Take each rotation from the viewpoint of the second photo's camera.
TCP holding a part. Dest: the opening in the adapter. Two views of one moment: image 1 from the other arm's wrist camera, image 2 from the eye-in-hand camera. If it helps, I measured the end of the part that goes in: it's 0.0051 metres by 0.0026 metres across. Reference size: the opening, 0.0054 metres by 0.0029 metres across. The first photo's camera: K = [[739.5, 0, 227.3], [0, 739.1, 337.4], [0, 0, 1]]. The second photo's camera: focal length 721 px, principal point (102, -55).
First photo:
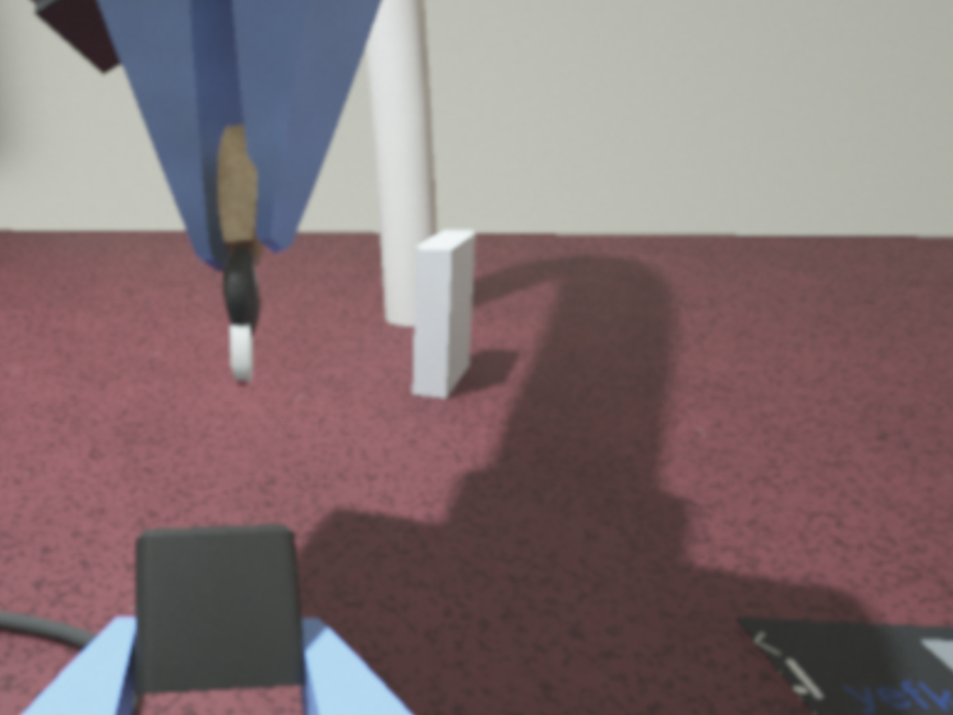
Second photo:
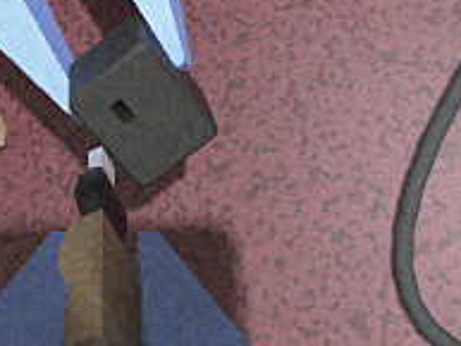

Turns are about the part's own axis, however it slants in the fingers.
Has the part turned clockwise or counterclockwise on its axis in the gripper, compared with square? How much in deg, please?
26° counterclockwise
